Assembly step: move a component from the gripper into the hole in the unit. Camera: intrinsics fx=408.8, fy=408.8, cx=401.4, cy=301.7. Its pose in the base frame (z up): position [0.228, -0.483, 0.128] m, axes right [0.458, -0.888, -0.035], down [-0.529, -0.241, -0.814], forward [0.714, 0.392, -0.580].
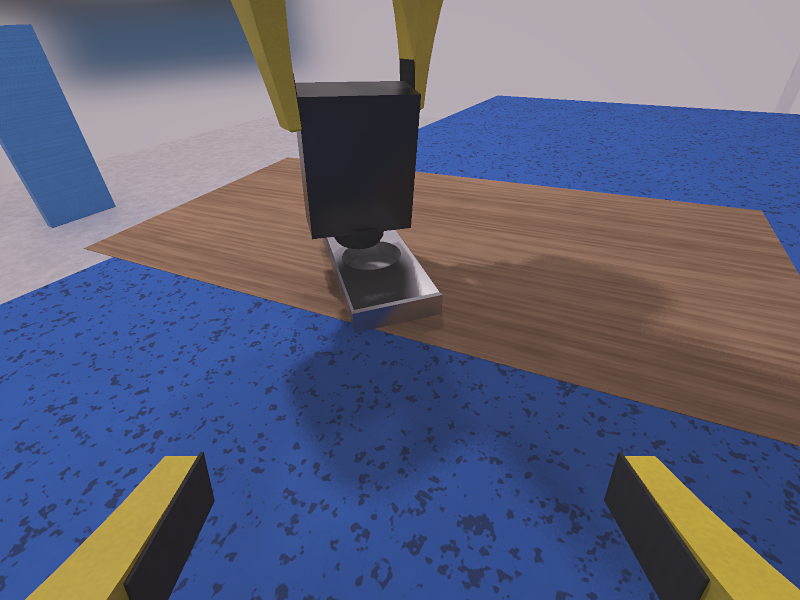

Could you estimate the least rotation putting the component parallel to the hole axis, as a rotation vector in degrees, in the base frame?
[-7, 2, 0]
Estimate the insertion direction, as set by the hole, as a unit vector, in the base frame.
[0.00, 0.00, -1.00]
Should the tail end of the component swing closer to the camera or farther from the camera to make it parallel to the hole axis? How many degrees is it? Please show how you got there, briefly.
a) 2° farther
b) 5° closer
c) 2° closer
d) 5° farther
Leading end at [358, 236]
50 mm back along its center line: [356, 152]
If it were straight, that would be at [349, 150]
The difference has a component of 2.5 px closer to the camera
At about 0.53 px/mm, that's 2.5 / 0.53 = 4.7 mm
Its tail end leans asin(4.7 / 50) = 5° that way, so its leading end points farther from the camera
Answer: d
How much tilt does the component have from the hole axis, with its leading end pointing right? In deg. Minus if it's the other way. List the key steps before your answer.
Leading end at [358, 236]
50 mm back along its center line: [356, 152]
If it were straight, that would be at [349, 150]
The difference has a component of 7.4 px right
At about 1.94 px/mm, that's 7.4 / 1.94 = 3.8 mm
Its tail end leans asin(3.8 / 50) = 4° that way, so its leading end points left
Answer: -4
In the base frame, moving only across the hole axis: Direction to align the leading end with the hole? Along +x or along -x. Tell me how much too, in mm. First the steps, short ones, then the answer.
Move right ≈ 6.7 mm, along [0.56, -0.83, 0.00]
Move farther from the camera ≈ -11.1 mm, along [0.83, 0.56, 0.00]
x: 6.7 × 0.56 + -11.1 × 0.83 = -5.5 mm
Answer: 5.5 mm -x
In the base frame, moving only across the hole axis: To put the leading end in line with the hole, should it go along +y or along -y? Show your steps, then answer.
Move right ≈ 6.7 mm, along [0.56, -0.83, 0.00]
Move farther from the camera ≈ -11.1 mm, along [0.83, 0.56, 0.00]
y: 6.7 × -0.83 + -11.1 × 0.56 = -11.8 mm
Answer: -y
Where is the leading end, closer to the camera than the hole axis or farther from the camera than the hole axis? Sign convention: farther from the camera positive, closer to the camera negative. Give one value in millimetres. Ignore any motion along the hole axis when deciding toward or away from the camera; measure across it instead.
11.1
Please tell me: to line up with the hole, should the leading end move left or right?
right
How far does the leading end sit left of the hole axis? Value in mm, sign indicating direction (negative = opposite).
6.7
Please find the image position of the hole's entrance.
[371, 254]
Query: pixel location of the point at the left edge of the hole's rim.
[342, 257]
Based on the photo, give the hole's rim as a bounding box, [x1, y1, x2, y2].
[342, 241, 400, 269]
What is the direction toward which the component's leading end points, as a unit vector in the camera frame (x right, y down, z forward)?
[-0.05, 0.76, 0.65]
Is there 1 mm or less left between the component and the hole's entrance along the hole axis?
no
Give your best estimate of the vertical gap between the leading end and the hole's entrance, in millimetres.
6.5
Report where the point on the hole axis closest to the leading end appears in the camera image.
[370, 244]
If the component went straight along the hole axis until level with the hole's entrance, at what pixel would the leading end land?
[359, 246]
